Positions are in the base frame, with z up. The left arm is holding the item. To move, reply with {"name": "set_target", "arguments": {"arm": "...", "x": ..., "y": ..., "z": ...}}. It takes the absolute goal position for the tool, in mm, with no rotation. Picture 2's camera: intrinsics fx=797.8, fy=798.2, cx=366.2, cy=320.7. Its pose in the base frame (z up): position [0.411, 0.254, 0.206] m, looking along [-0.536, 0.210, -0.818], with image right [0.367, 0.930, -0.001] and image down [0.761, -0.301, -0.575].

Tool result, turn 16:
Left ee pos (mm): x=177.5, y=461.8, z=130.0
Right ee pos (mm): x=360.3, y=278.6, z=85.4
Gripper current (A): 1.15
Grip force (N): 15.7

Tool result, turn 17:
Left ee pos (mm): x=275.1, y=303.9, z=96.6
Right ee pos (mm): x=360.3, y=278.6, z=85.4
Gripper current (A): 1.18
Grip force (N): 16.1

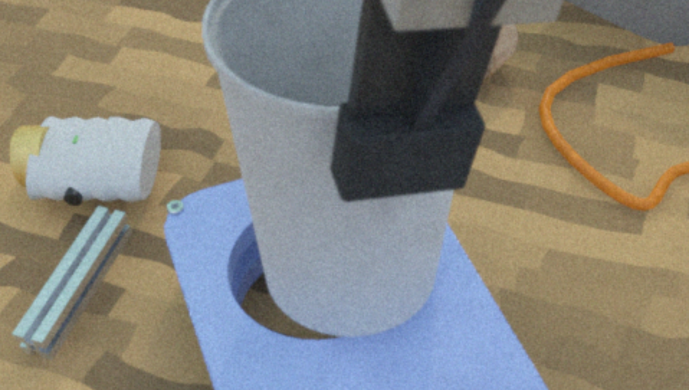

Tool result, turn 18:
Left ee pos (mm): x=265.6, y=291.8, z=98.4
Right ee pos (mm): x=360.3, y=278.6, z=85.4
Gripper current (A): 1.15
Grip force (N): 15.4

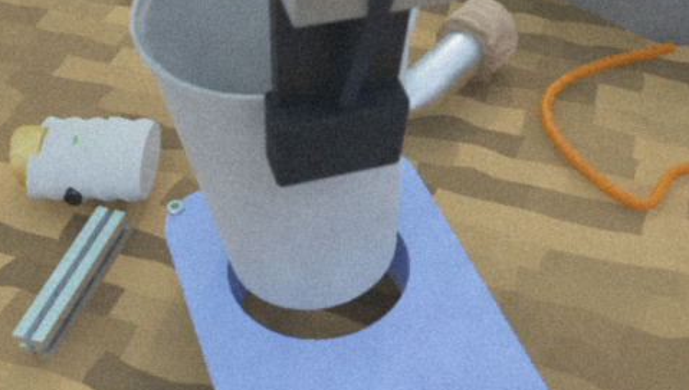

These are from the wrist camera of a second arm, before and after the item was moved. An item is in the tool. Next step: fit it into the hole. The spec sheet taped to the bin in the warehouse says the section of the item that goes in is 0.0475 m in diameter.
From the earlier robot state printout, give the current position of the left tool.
x=265.6, y=291.8, z=98.4
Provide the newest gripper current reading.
1.15 A
